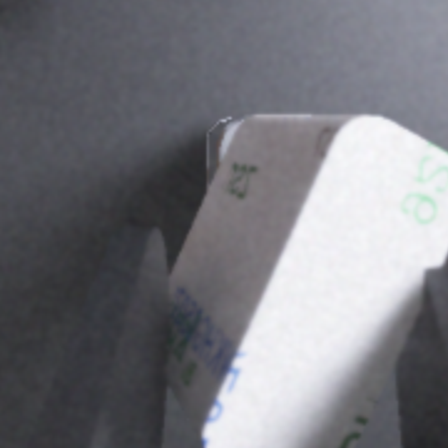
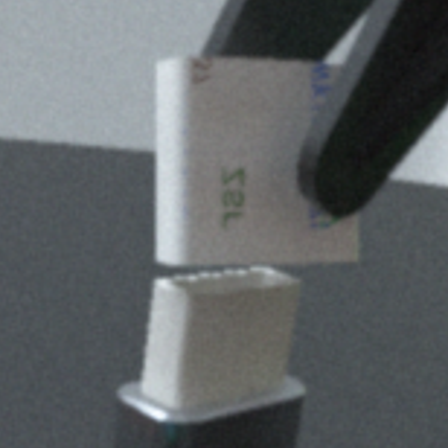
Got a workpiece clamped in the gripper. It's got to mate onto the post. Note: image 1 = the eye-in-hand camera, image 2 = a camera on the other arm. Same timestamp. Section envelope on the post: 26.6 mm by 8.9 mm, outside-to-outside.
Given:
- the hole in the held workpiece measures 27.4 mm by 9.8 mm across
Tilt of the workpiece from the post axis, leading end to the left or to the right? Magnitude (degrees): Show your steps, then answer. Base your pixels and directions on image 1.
Leading end at [240, 249]
30 mm back along its center line: [337, 310]
If it were straight, that would be at [263, 307]
The difference has a component of 74.6 px to the right
At about 12.5 px/mm, that's 74.6 / 12.5 = 6.0 mm
Its rear end leans asin(6.0 / 30) = 12° that way, so its leading end points to the left
So: Left, 12°
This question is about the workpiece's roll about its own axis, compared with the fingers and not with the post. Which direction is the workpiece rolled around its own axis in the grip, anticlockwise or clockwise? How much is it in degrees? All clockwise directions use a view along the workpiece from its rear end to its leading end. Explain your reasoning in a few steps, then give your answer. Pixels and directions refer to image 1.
Across its leading end, its midline runs from [187, 369] to [295, 128]
Square in the fingers, that would run from [242, 376] to [239, 116]
So it's rolled about 26° clockwise
So: Clockwise, 26°
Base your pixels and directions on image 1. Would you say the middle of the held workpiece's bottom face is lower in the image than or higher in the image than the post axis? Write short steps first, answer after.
Leading end at [240, 249], post at [291, 254]
Gap along the axis ≈ 5.1 mm
Pushed straight on, it lands at [238, 243]
Its miss has a component of 11.6 px toward the top of the picture
Scale that way ≈ 8.13 px/mm
Offset = 11.6 / 8.13 = 1.4 mm
So: Higher
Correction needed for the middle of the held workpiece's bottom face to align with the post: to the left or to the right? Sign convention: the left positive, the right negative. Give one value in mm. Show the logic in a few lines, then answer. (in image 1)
Leading end at [240, 249], post at [291, 254]
Gap along the axis ≈ 5.1 mm
Pushed straight on, it lands at [238, 243]
Its miss has a component of 53.3 px to the left
Scale that way ≈ 8.2 px/mm
Offset = 53.3 / 8.2 = 6.5 mm
So: -6.5
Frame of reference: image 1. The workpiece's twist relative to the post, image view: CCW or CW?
CW
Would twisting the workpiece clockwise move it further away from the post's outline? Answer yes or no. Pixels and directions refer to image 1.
Yes
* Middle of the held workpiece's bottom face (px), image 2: [258, 262]
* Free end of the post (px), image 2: [230, 281]
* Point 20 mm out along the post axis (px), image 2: [248, 159]
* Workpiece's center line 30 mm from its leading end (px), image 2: [259, 69]
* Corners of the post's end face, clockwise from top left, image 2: [152, 281], [264, 268], [303, 281], [191, 296]
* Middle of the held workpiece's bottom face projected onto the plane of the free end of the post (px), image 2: [253, 293]
